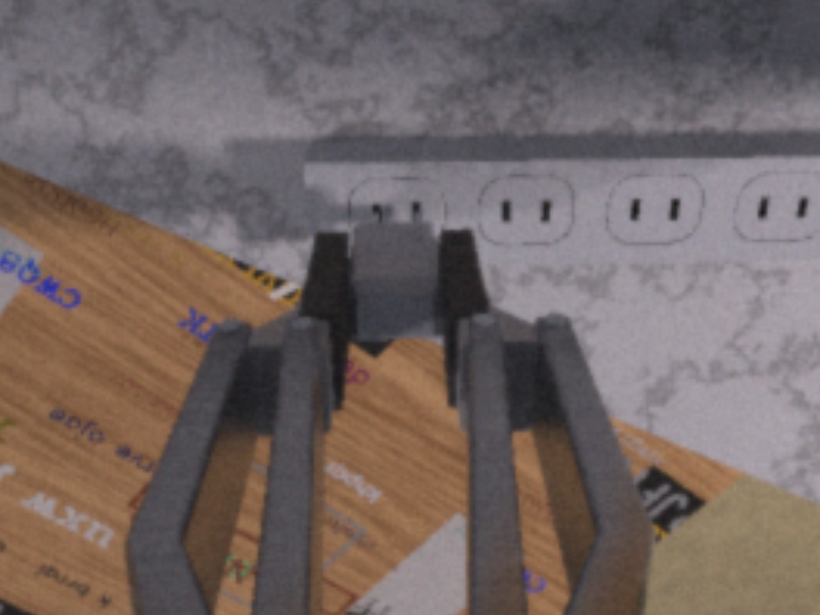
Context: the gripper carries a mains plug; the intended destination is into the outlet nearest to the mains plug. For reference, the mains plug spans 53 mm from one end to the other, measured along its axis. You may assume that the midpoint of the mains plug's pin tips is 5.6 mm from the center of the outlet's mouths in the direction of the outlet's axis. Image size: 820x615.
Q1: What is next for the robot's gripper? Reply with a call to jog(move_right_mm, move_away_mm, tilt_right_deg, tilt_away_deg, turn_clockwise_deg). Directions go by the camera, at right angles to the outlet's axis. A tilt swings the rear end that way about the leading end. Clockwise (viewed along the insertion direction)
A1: jog(0.0, -0.2, 0, 0, 0)
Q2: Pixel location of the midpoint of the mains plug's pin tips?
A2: [396, 221]
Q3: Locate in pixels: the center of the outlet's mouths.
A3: [396, 213]
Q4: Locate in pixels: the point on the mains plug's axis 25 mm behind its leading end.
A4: [396, 260]
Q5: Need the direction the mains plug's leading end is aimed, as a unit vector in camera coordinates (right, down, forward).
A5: [-0.01, -0.39, 0.92]
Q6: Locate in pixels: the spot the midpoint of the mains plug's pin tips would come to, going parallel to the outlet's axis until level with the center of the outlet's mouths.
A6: [396, 214]
